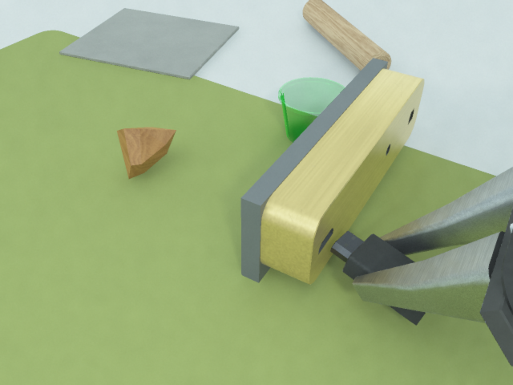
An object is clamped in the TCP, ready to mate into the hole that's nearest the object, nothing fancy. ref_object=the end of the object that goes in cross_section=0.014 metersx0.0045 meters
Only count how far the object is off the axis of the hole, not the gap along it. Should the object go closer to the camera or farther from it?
Closer
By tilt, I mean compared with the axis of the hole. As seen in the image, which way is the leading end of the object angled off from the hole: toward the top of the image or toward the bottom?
top
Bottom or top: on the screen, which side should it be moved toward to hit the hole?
bottom
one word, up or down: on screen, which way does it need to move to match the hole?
down
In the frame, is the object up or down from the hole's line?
It's up from the line in the frame.
